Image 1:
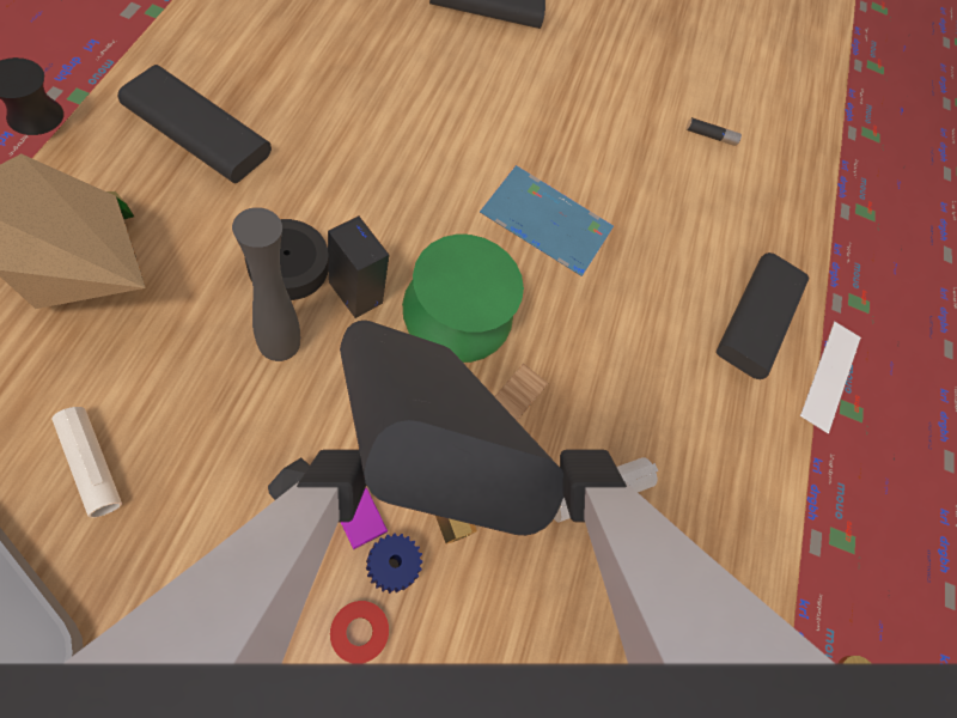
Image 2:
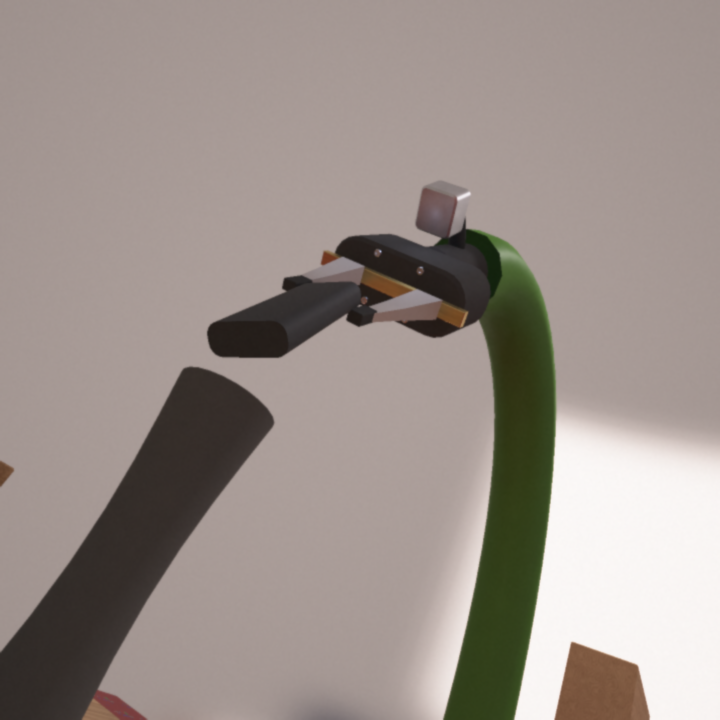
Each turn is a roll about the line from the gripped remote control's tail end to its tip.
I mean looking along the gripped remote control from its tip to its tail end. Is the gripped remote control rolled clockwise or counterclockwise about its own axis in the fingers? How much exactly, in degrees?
counterclockwise, 22°
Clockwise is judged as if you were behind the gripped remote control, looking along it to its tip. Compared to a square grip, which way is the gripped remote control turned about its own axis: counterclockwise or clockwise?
clockwise
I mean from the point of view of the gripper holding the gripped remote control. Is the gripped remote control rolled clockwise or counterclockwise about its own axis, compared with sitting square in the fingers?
clockwise
